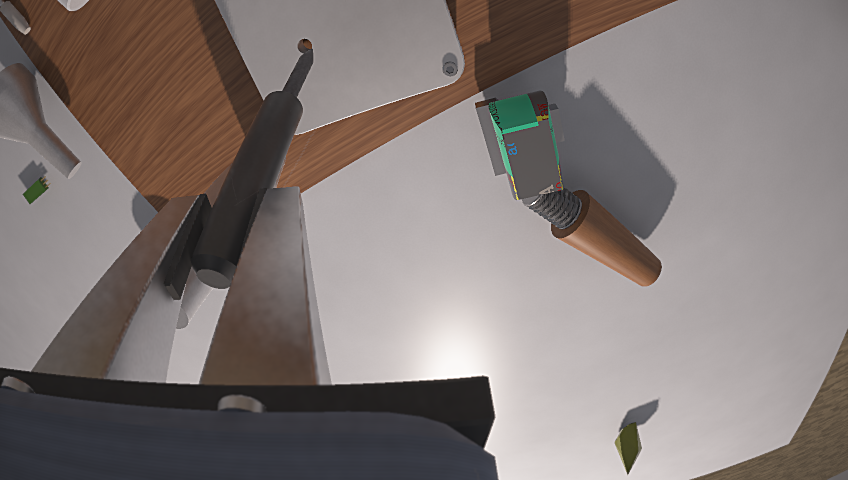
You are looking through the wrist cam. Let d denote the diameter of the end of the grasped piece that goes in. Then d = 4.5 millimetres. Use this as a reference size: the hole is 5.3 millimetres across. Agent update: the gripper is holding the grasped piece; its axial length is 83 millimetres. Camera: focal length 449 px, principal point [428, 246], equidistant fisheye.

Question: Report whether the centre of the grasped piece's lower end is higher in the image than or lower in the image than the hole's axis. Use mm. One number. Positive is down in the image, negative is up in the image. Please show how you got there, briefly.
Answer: Tip at [312, 49], hole at [304, 46]
Gap along the axis ≈ 9.9 mm
Pushed straight in, it lands at [320, 42]
Its miss has a component of 2.8 px up in the image
Scale that way ≈ 2.85 px/mm
Offset = 2.8 / 2.85 = 1.0 mm
Final answer: -1.0
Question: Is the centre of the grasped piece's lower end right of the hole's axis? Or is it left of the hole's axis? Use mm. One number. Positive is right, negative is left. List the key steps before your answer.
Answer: Tip at [312, 49], hole at [304, 46]
Gap along the axis ≈ 9.9 mm
Pushed straight in, it lands at [320, 42]
Its miss has a component of 15.9 px right
Scale that way ≈ 2.87 px/mm
Offset = 15.9 / 2.87 = 5.5 mm
Final answer: 5.5
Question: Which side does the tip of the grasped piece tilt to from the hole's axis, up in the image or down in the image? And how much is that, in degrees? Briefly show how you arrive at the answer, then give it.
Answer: Tip at [312, 49]
50 mm back along its center line: [260, 156]
If it were straight, that would be at [249, 106]
The difference has a component of 54.2 px down in the image
At about 4.12 px/mm, that's 54.2 / 4.12 = 13.2 mm
Its back end leans asin(13.2 / 50) = 15° that way, so its tip points up in the image
Final answer: Up, 15°
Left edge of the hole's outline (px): [297, 46]
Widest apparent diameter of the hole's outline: 15 px
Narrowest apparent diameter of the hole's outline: 15 px
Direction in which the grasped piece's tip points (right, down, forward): [0.05, -0.81, 0.59]
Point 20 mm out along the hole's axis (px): [285, 62]
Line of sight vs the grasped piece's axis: 33°
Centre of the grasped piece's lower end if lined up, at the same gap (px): [295, 53]
